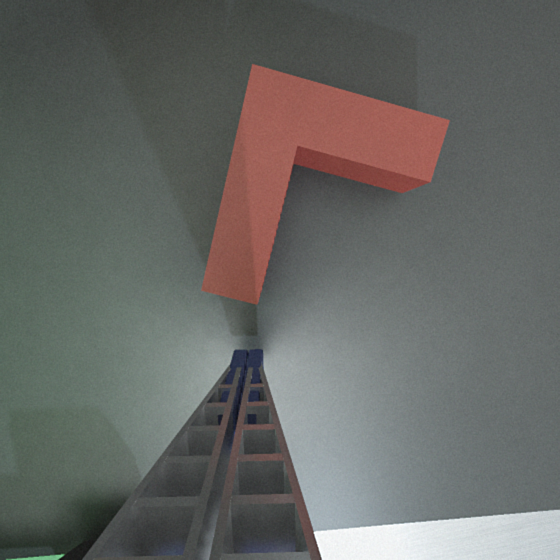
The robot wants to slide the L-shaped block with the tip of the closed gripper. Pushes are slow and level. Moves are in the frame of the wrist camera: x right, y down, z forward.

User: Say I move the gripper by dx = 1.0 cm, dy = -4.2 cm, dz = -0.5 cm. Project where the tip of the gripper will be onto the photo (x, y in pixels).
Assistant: (273, 264)

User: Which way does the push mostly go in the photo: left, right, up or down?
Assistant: up

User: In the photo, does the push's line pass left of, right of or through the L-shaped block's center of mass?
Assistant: Through it

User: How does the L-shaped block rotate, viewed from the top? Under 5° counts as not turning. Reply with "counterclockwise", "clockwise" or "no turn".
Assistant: no turn

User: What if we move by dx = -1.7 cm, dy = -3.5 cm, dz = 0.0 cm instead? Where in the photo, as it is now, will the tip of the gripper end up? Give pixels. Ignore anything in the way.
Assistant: (210, 281)

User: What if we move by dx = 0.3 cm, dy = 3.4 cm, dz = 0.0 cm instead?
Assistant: (255, 443)

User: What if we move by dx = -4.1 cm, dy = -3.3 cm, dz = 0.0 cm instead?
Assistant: (152, 286)
